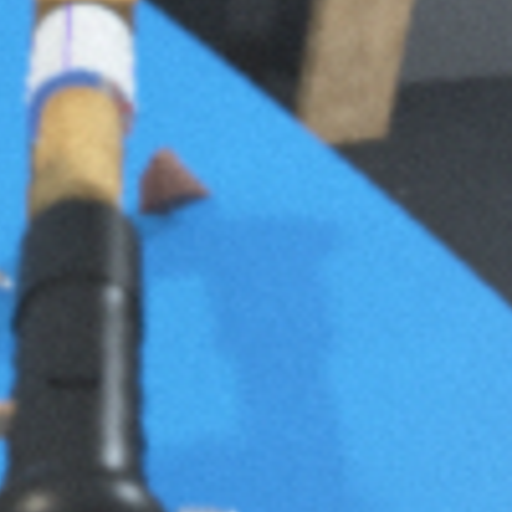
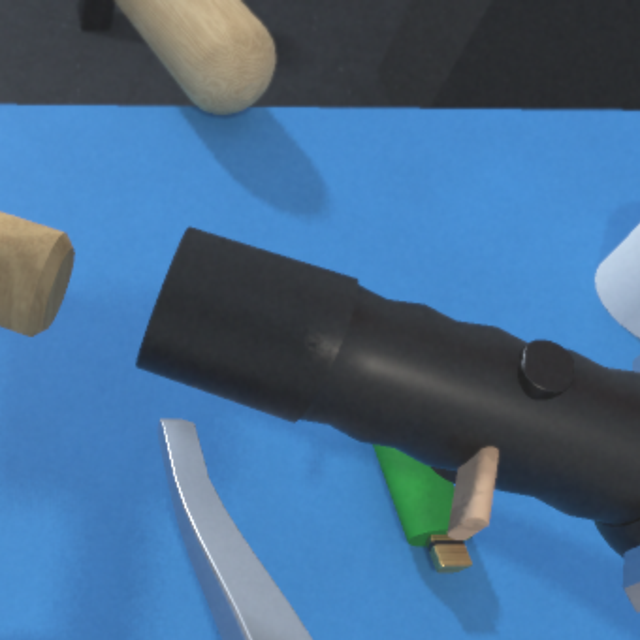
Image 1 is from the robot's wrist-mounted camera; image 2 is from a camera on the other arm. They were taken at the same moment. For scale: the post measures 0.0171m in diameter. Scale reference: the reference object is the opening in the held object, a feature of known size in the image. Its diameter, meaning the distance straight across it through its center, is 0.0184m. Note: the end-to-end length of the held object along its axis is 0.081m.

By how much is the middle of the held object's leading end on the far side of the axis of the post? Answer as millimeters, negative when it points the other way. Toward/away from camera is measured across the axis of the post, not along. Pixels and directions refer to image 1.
-4.3
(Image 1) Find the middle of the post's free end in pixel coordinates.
(76, 224)
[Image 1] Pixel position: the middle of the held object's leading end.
(80, 249)
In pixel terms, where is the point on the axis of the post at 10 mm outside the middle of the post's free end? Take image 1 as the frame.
(75, 252)
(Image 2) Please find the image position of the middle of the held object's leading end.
(161, 298)
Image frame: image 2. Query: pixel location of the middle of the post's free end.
(59, 289)
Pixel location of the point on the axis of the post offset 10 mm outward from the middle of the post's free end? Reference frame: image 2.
(119, 309)
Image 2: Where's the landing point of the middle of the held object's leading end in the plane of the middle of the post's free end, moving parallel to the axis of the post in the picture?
(64, 266)
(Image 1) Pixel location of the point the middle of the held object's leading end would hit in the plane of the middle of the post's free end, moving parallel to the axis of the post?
(81, 204)
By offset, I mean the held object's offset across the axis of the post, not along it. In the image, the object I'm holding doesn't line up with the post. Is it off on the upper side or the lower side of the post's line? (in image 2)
upper
